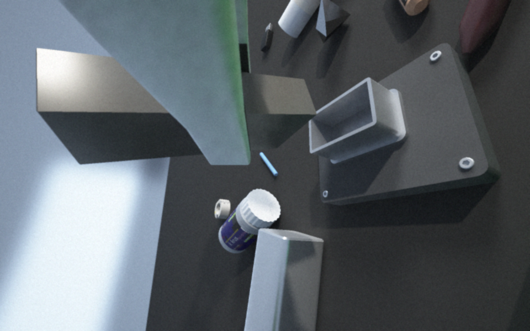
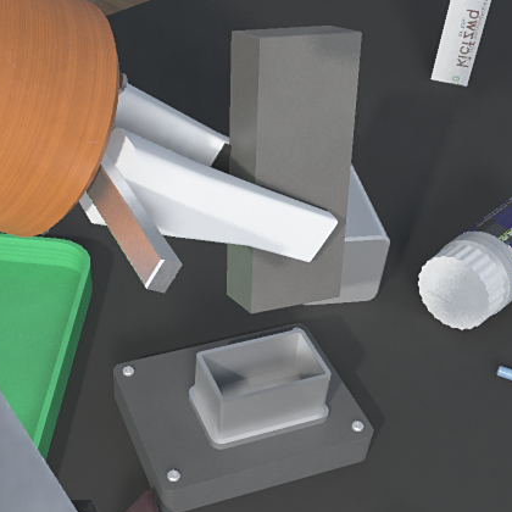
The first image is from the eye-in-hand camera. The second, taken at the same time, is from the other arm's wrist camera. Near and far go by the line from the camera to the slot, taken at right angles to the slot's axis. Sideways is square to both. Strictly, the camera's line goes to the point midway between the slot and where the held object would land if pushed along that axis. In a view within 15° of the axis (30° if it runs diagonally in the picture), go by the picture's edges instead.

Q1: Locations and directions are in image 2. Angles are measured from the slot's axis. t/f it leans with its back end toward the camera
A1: false
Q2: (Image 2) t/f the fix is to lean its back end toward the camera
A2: true
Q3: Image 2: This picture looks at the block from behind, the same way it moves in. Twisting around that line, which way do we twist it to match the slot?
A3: Clockwise.
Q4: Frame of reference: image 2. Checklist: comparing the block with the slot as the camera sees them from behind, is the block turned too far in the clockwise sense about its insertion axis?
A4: No
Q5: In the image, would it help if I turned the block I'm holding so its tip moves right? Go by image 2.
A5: No
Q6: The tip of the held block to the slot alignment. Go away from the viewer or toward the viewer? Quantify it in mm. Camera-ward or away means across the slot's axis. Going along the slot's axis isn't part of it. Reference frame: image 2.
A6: toward, 8 mm
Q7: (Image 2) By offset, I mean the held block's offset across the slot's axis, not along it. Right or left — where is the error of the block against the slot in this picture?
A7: Right
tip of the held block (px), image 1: (289, 117)
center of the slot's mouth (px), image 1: (336, 119)
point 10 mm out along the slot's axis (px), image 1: (323, 113)
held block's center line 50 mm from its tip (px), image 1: (184, 117)
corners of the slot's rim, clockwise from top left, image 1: (310, 117), (367, 81), (372, 121), (311, 150)
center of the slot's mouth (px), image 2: (263, 364)
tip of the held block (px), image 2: (283, 296)
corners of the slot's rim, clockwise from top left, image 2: (201, 355), (299, 332), (326, 373), (224, 399)
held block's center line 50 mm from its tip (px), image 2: (290, 150)
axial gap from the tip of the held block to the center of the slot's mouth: 26 mm
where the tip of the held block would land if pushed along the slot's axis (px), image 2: (275, 350)
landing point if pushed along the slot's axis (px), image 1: (327, 132)
